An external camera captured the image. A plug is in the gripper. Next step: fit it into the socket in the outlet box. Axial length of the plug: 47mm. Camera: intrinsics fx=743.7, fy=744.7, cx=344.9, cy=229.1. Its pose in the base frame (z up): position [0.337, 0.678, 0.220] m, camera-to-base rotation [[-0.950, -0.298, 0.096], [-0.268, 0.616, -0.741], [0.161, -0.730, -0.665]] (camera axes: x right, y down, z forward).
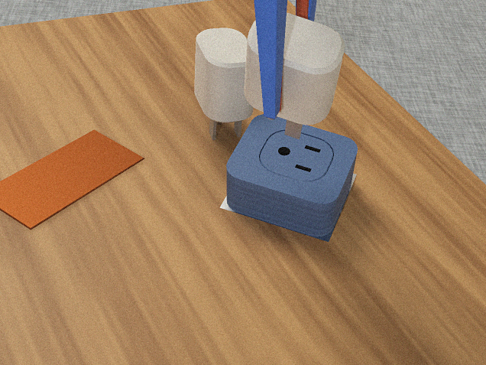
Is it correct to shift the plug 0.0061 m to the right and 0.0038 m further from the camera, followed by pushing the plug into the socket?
Not yet. Swing the plug's rear end 3° to the left and 10° further from the camera, pivoting on its leading end. Twist it 2° clockwise, as seen from its rear end. Then make that move, and guide it straight in.

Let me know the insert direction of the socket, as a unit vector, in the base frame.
[0.00, -0.15, -0.99]

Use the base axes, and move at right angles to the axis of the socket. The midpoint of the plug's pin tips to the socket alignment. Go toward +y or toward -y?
-y

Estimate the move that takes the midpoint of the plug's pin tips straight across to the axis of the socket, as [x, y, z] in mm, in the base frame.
[-4.8, -5.3, 0.8]

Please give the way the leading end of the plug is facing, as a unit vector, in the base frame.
[0.09, -0.30, -0.95]

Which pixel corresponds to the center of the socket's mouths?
[296, 155]

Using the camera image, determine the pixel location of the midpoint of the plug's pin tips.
[285, 120]

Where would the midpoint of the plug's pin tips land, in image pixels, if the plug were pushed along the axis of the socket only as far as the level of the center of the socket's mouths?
[282, 160]

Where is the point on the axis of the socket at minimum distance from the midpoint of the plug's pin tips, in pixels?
[300, 115]

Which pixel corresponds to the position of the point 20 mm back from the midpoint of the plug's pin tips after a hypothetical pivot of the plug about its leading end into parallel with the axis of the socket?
[288, 82]
